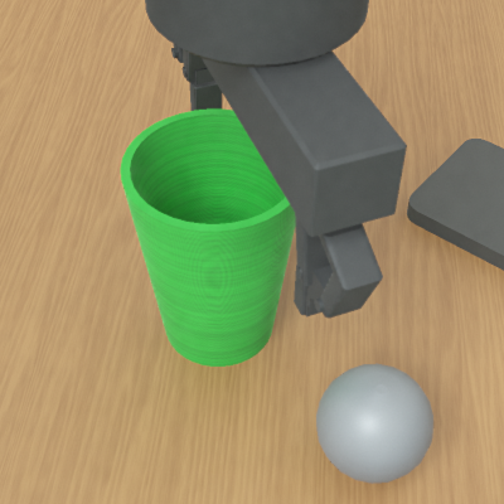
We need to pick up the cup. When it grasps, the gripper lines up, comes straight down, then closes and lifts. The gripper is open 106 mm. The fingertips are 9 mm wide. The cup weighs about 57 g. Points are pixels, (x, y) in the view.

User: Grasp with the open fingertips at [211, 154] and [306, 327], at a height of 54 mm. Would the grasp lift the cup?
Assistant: Yes
